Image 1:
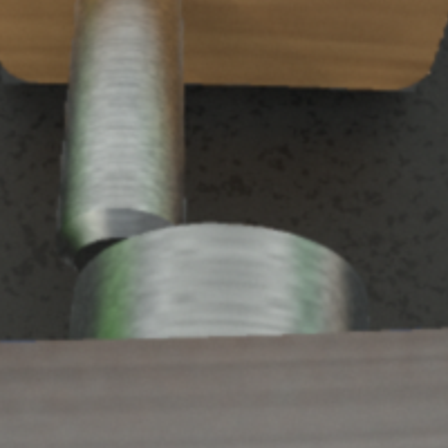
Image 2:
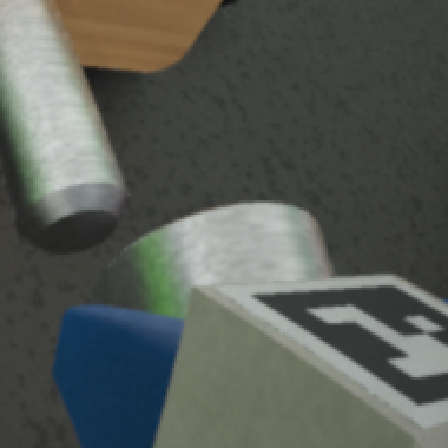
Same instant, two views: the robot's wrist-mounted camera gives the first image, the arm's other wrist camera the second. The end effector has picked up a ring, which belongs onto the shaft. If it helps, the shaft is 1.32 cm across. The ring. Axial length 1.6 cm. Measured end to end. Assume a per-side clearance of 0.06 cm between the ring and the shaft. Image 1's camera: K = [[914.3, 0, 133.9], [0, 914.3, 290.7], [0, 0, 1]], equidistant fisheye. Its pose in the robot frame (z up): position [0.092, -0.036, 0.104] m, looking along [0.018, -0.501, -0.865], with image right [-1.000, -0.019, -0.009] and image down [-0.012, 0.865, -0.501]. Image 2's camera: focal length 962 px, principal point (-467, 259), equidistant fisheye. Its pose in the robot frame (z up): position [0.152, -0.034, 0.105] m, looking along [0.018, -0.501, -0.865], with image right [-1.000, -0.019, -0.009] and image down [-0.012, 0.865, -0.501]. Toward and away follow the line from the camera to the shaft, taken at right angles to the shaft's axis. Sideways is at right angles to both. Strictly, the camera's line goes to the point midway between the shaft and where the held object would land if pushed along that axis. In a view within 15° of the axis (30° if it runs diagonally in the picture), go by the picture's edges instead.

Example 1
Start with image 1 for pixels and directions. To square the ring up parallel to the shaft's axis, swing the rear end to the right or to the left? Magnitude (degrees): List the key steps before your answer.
Leading end at (220, 304)
10 mm back along its center line: (217, 410)
If it were straight, that would be at (223, 410)
The difference has a component of 6.1 px to the left
At about 12.15 px/mm, that's 6.1 / 12.15 = 0.5 mm
Its rear end leans asin(0.5 / 10) = 3° that way, so its leading end points to the right
Answer: right, 3°
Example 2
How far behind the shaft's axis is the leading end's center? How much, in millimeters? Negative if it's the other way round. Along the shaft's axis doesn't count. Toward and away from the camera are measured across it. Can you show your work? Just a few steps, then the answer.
Image 1: leading end at (220, 304), shaft at (119, 262)
Image 2: leading end at (207, 270), shaft at (78, 232)
Let g be the gap along the axis, d the offset away from image 1's camera, and s the offset to the right in image 1
s ≈ 9.4 mm
In image 1 it looks 3.3 mm out along the axis: 0.85 g + 0.53 d - 0.03 s = 3.3
In image 2 it looks 12.2 mm across the axis (right is positive): -0.57 d + 0.82 s = 12.2
Solving: g = 9.1 mm, d = -7.9 mm
Answer: -7.9
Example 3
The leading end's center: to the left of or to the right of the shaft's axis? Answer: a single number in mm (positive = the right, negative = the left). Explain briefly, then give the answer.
Leading end at (220, 304), shaft at (119, 262)
Gap along the axis ≈ 9.2 mm
Pushed straight on, it lands at (217, 217)
Its miss has a component of 97.7 px to the right
Scale that way ≈ 10.43 px/mm
Offset = 97.7 / 10.43 = 9.4 mm
Answer: 9.4
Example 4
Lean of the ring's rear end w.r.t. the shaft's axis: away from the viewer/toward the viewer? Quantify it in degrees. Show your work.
Leading end at (220, 304)
10 mm back along its center line: (217, 410)
If it were straight, that would be at (223, 410)
The difference has a component of 0.0 px away from the viewer
At about 4.72 px/mm, that's 0.0 / 4.72 = 0.0 mm
Its rear end leans asin(0.0 / 10) = 0° that way
Answer: 0°
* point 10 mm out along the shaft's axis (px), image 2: (101, 316)
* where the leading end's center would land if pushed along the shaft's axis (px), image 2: (181, 193)
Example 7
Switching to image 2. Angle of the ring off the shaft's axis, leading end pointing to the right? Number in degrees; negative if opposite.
2
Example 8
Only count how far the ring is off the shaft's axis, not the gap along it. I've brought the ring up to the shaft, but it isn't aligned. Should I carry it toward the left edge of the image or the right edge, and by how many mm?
The left edge, 12.3 mm
